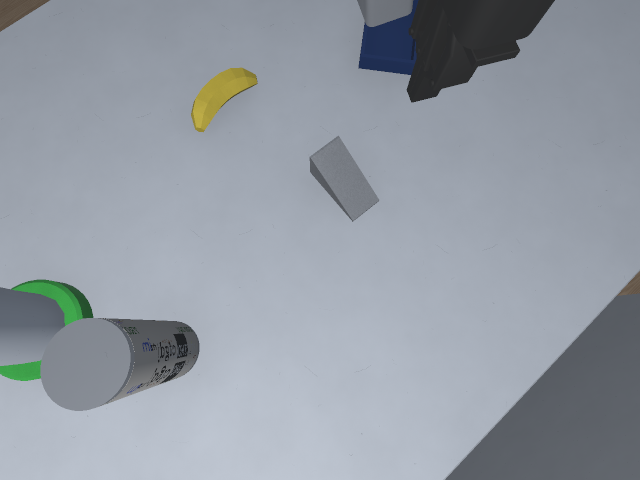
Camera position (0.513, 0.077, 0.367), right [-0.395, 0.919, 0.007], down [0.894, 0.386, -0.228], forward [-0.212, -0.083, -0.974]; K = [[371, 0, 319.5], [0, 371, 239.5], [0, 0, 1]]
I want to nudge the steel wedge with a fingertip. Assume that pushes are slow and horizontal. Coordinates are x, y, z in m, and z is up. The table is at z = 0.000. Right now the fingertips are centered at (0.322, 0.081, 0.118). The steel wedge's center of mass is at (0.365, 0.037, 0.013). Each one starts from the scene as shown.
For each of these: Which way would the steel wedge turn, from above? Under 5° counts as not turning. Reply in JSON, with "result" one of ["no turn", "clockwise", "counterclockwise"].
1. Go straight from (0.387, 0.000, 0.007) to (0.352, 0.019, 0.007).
{"result": "clockwise"}
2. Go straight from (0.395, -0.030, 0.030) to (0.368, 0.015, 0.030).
{"result": "clockwise"}
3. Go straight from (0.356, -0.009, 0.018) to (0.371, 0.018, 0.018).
{"result": "counterclockwise"}
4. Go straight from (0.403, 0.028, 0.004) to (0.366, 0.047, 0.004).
{"result": "counterclockwise"}
